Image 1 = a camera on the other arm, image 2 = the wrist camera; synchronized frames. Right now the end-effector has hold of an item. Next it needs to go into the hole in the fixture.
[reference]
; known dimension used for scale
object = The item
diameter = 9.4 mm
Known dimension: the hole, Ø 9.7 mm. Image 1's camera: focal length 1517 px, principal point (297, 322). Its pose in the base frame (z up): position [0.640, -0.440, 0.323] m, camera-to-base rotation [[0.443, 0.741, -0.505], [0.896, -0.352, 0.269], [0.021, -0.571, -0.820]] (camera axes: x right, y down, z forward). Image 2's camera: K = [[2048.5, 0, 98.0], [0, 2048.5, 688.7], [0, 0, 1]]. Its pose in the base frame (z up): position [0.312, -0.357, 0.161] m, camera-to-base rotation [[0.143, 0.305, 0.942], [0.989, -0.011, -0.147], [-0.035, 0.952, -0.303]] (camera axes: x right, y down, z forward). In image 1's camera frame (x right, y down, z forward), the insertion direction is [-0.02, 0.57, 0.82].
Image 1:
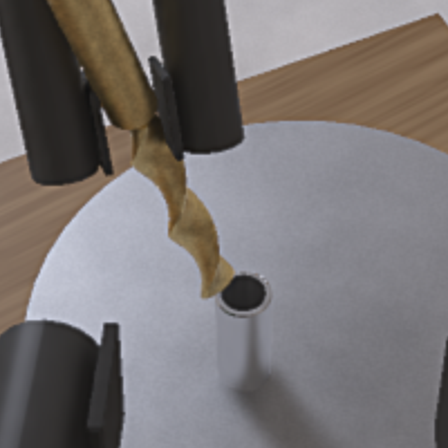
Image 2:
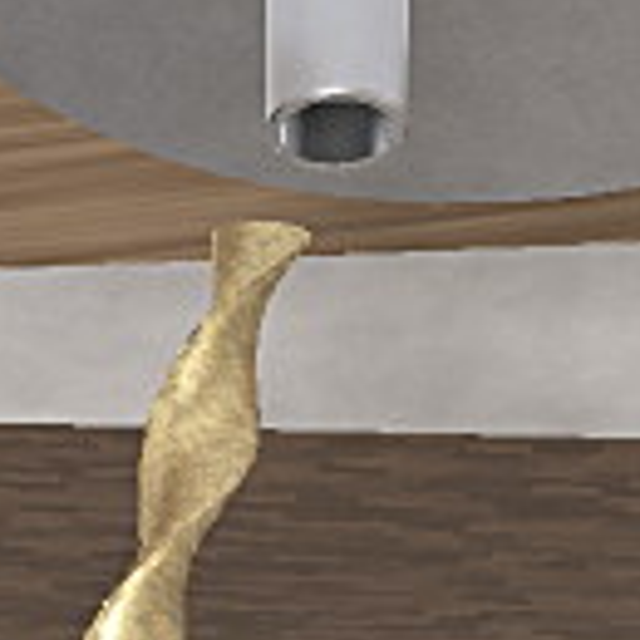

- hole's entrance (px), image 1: (243, 293)
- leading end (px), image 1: (217, 283)
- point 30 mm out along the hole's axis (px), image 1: (242, 203)
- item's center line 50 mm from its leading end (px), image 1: (145, 135)
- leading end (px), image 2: (261, 235)
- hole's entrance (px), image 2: (336, 132)
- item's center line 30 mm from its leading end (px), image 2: (169, 546)
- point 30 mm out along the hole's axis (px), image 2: (336, 452)
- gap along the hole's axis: 8.9 mm
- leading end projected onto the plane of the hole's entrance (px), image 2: (262, 144)
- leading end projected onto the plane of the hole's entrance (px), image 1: (218, 308)
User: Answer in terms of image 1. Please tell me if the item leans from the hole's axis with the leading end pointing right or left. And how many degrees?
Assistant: right, 13.6 degrees
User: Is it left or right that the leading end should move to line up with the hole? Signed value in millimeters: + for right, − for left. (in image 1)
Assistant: 5.4
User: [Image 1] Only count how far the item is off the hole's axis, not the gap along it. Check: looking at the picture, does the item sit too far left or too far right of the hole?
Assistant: Too far left
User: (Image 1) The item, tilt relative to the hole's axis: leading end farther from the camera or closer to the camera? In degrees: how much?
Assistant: farther, 2.9 degrees
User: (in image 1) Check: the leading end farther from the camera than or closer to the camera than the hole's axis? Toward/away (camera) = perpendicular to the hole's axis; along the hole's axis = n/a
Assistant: closer
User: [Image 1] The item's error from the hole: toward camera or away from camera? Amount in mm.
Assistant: Toward camera, 3.8 mm.
